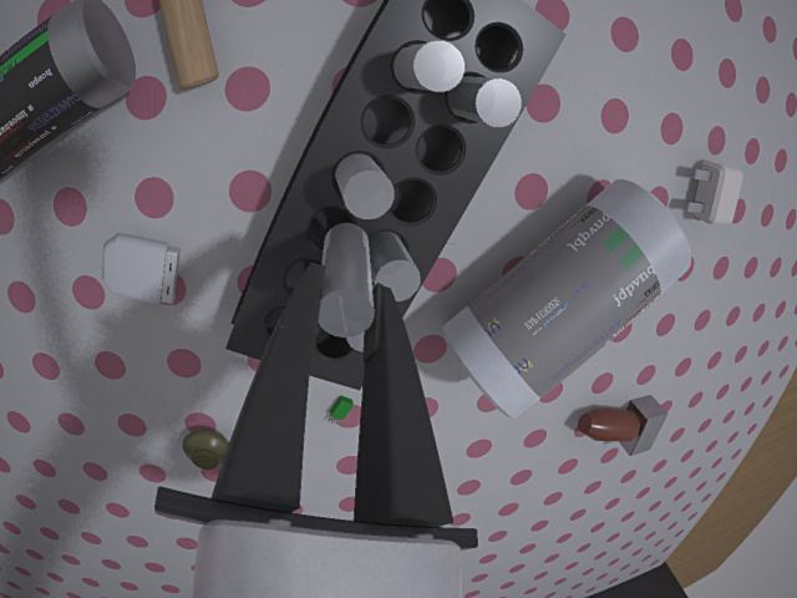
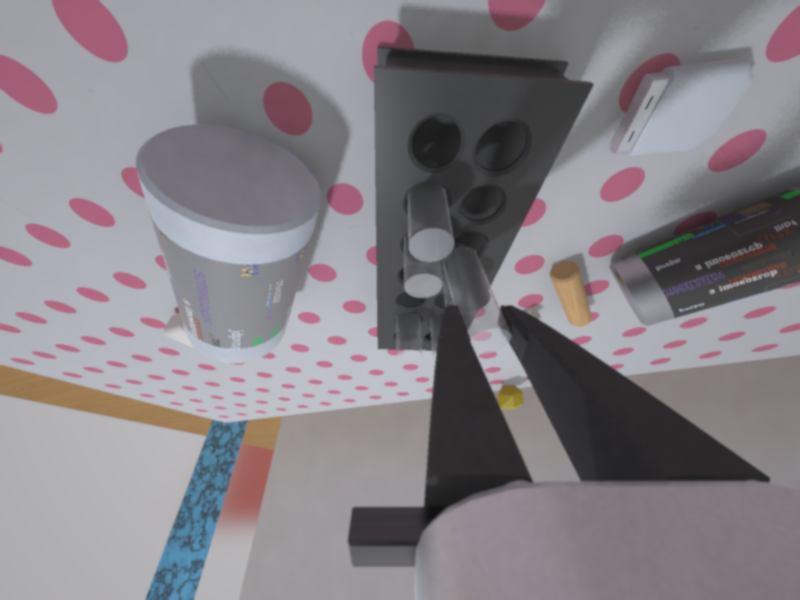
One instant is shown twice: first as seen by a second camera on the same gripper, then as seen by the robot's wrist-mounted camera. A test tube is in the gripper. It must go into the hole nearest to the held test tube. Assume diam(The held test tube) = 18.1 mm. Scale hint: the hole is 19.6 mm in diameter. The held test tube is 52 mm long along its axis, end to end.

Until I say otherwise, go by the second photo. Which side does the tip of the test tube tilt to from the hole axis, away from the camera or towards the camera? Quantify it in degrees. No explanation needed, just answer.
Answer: Away, 5°
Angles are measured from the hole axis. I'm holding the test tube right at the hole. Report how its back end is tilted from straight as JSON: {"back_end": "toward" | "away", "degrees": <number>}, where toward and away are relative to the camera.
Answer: {"back_end": "toward", "degrees": 5}
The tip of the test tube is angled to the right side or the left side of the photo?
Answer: It is angled to the left side.
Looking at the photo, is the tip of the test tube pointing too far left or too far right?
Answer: It's pointing too far left.
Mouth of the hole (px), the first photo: (331, 231)
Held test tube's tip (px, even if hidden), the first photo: (346, 242)
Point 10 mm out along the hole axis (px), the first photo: (333, 239)
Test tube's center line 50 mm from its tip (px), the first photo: (345, 310)
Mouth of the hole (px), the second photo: (467, 247)
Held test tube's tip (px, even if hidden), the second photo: (459, 259)
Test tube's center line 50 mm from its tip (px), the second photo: (486, 337)
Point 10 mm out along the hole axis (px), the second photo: (470, 260)
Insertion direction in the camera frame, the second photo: [0.00, -0.81, 0.59]
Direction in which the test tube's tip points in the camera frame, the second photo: [-0.08, -0.73, 0.68]
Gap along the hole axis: 8.9 mm
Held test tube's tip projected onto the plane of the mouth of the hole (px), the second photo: (457, 247)
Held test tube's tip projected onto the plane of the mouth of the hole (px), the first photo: (344, 234)
